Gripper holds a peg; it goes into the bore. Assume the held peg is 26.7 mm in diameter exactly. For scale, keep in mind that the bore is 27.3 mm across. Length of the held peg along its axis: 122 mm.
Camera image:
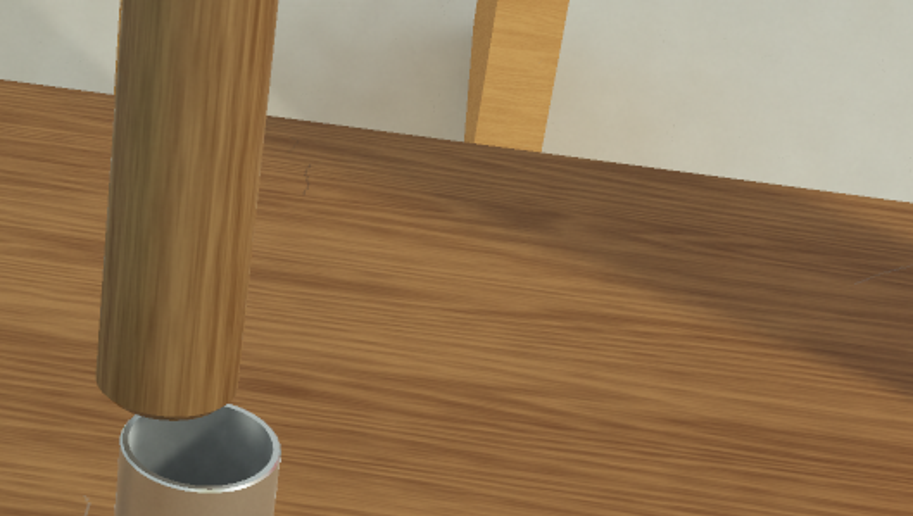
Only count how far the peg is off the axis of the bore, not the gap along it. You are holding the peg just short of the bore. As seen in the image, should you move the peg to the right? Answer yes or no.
Yes
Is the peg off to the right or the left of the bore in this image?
The left
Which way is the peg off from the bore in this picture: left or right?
left
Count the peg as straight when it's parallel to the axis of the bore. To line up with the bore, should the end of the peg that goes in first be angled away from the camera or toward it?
away
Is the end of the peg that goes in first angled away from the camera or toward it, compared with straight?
toward
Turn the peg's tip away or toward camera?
away
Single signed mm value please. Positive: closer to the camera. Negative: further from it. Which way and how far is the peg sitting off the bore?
-4.8
